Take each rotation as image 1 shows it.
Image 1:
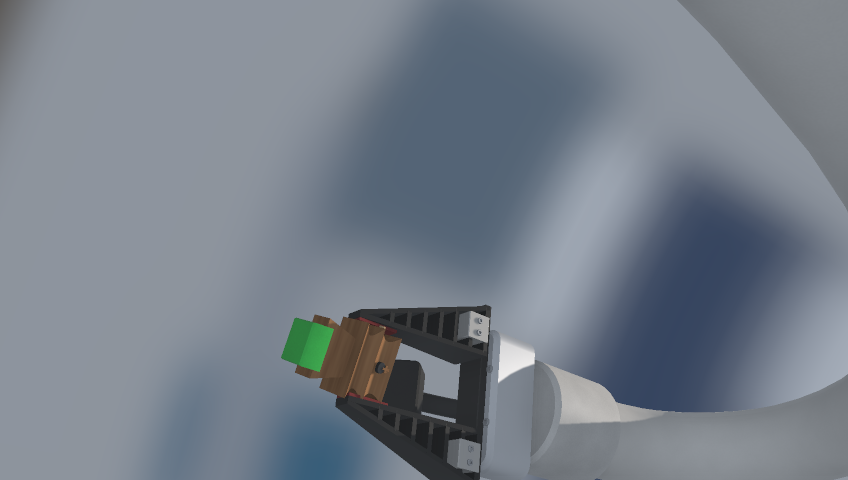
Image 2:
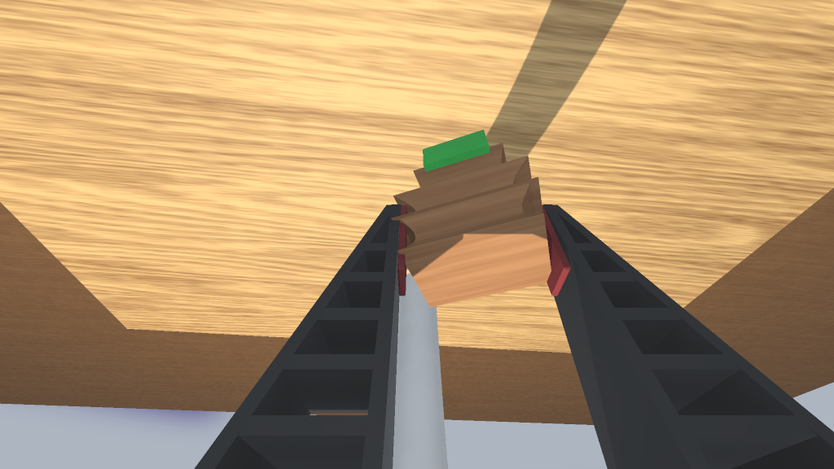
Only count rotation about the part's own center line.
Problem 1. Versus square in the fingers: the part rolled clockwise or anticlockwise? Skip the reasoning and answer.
Clockwise
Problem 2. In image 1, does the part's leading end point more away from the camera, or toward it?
Toward
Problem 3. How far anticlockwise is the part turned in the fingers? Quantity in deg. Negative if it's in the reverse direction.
-20
